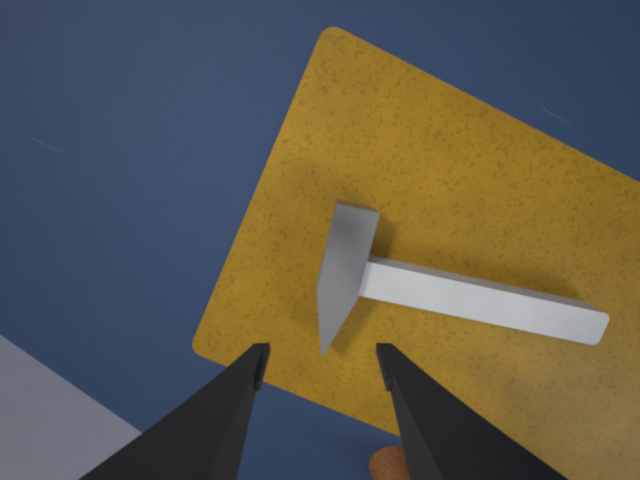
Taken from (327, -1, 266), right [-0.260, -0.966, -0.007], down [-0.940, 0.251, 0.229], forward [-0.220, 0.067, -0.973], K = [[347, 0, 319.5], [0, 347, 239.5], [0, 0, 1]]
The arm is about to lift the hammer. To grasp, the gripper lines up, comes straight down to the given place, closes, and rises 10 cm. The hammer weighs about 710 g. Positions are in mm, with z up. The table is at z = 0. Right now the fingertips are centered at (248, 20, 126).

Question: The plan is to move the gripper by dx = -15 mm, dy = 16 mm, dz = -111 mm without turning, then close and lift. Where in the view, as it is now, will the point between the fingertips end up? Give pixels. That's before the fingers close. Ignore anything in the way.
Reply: (307, 292)

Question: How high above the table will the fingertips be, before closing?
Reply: 15 mm

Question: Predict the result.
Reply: A finger hits the hammer on the way in.
